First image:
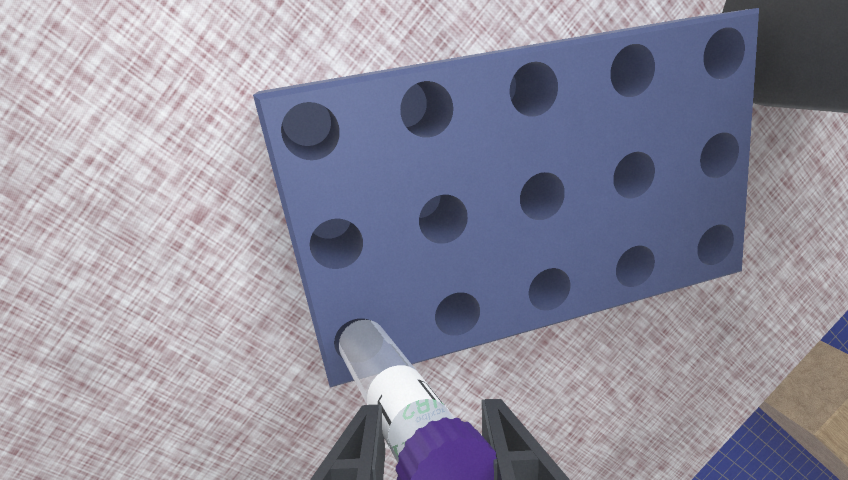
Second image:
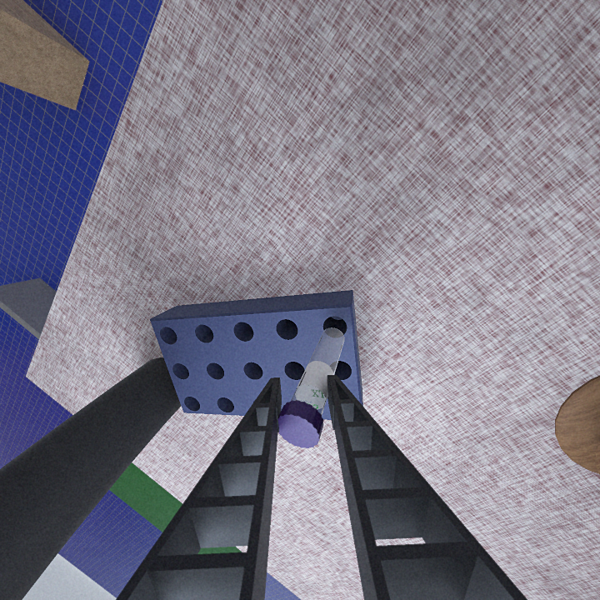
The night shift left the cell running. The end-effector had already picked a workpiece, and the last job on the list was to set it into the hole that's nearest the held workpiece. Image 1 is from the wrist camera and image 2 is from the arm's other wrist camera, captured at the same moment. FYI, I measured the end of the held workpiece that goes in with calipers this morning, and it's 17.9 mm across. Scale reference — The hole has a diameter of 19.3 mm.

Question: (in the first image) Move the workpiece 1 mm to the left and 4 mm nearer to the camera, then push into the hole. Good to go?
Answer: No. That move goes the wrong way. Swing the workpiece's rear end 8° to the left and 5° further from the camera, pivoting on its tip. Shift the workpiece 1 mm to the left and 4 mm further from the camera. Then push it straight in.
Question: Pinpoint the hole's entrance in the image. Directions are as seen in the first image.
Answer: (359, 340)
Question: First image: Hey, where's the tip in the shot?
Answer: (362, 341)
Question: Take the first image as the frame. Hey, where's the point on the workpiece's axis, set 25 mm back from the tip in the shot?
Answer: (380, 370)
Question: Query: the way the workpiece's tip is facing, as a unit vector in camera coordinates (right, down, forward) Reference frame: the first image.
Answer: [-0.35, -0.19, 0.92]
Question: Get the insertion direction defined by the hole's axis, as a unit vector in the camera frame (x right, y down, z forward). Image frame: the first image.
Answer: [-0.25, -0.30, 0.92]
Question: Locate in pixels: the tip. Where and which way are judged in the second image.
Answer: (333, 336)
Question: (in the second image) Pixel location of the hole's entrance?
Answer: (334, 327)
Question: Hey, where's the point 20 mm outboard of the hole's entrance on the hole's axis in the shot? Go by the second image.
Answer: (332, 338)
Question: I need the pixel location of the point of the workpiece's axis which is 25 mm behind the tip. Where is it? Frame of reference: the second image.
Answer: (326, 356)
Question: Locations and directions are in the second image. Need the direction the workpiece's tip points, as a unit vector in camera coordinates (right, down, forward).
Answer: [0.33, -0.41, 0.85]
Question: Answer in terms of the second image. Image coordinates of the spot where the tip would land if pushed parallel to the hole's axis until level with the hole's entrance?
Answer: (334, 332)
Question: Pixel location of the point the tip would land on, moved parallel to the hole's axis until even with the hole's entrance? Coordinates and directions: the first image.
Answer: (359, 330)
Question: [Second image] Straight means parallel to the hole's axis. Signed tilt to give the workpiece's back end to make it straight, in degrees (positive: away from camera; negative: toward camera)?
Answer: -7°
